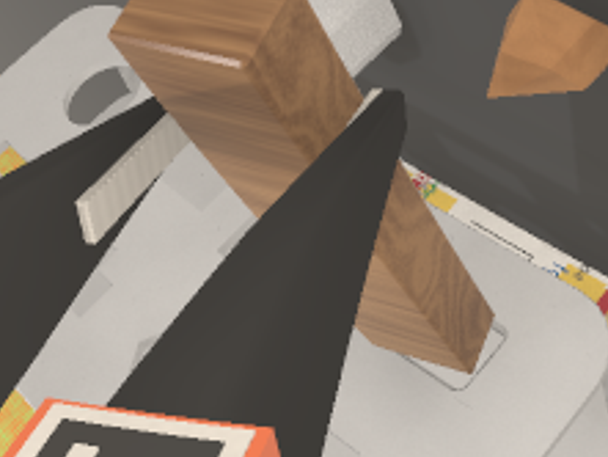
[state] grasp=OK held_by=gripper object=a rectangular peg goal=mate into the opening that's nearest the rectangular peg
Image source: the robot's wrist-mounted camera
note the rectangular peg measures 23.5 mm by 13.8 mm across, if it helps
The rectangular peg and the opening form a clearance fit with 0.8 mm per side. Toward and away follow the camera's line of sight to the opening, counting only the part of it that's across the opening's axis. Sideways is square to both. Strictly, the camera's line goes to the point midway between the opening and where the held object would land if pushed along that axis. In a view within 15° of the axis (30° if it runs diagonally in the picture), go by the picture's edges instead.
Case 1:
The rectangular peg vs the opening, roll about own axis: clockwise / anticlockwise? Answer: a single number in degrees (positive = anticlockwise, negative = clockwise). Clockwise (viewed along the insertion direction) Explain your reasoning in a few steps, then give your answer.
Across its leading end, its midline runs from (421, 357) to (443, 302)
Matched to the opening, that would run from (414, 354) to (451, 305)
So it's rolled about 16° anticlockwise
Final answer: +16

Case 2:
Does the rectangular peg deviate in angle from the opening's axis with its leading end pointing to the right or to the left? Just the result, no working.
right

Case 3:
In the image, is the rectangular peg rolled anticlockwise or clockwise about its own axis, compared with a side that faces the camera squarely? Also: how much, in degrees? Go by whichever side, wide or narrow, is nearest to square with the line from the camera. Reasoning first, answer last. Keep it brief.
Across its leading end, its midline runs from (421, 357) to (443, 302)
Square to the camera, that would run from (408, 348) to (457, 310)
So it's rolled about 33° anticlockwise
Final answer: anticlockwise, 33°

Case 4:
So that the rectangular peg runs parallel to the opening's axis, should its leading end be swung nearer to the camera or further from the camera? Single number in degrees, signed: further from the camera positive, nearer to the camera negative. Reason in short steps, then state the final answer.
Leading end at (432, 329)
50 mm back along its center line: (344, 214)
If it were straight, that would be at (367, 183)
The difference has a component of 18.0 px nearer to the camera
At about 4.7 px/mm, that's 18.0 / 4.7 = 3.8 mm
Its tail end leans asin(3.8 / 50) = 4° that way, so its leading end points further from the camera
Final answer: -4

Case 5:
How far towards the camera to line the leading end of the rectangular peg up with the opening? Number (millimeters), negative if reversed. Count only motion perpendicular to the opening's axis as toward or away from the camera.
-0.3

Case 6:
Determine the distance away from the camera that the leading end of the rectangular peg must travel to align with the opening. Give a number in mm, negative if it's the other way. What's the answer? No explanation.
+0.3

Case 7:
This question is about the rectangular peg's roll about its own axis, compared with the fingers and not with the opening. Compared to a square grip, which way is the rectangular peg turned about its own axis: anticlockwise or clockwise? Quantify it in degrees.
clockwise, 15°

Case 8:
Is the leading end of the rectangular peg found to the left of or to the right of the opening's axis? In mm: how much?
left, 0.5 mm

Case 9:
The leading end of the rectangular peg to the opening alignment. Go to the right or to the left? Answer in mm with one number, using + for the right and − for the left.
+0.5

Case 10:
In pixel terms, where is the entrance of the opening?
(435, 330)

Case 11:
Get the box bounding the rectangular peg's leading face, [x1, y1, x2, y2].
[373, 289, 493, 372]

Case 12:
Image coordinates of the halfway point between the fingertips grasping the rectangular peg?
(289, 104)

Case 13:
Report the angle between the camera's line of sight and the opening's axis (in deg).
32°

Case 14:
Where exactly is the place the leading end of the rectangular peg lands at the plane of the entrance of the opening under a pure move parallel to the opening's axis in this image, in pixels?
(434, 332)
